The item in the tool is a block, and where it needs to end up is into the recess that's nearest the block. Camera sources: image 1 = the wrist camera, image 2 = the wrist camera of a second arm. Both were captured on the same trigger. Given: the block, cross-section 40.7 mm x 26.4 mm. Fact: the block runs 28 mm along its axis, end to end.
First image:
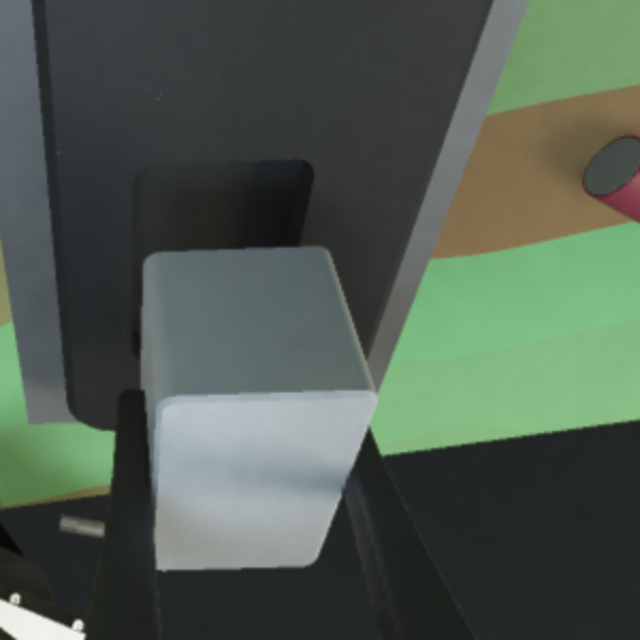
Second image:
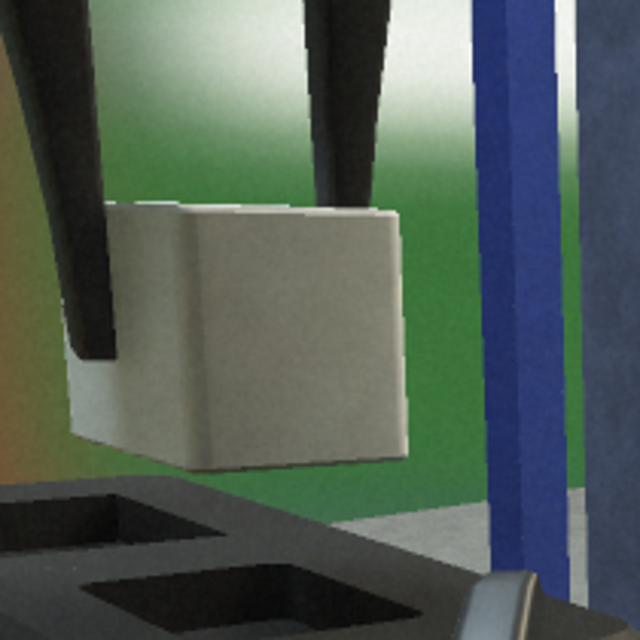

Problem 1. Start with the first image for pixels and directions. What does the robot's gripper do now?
It's lined up and straight, so slide it straight in.
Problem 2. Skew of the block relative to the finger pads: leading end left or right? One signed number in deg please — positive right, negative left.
-1
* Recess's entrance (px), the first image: [212, 273]
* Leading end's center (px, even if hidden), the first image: [222, 351]
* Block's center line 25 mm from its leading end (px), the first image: [244, 476]
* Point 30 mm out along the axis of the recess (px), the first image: [233, 400]
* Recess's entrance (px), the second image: [246, 599]
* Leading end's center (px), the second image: [236, 448]
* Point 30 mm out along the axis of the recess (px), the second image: [229, 354]
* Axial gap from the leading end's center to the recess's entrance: 18.8 mm
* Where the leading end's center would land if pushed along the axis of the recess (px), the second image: [247, 601]
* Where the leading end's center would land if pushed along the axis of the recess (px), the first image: [211, 276]
